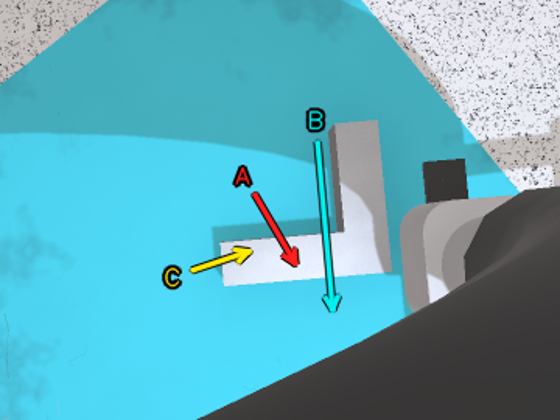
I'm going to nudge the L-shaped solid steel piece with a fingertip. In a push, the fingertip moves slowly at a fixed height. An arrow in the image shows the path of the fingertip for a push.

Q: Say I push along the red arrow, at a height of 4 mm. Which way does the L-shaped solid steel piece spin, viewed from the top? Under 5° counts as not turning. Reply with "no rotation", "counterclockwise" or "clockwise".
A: counterclockwise
